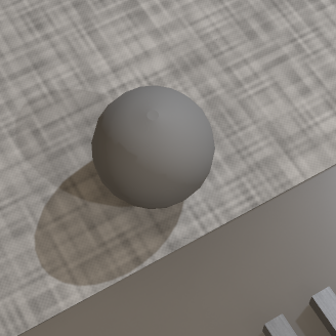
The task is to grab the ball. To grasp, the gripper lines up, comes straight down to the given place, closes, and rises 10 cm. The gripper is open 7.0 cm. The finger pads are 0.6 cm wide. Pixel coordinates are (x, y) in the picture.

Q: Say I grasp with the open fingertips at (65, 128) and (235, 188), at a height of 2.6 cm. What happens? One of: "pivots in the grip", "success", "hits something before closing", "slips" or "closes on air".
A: success
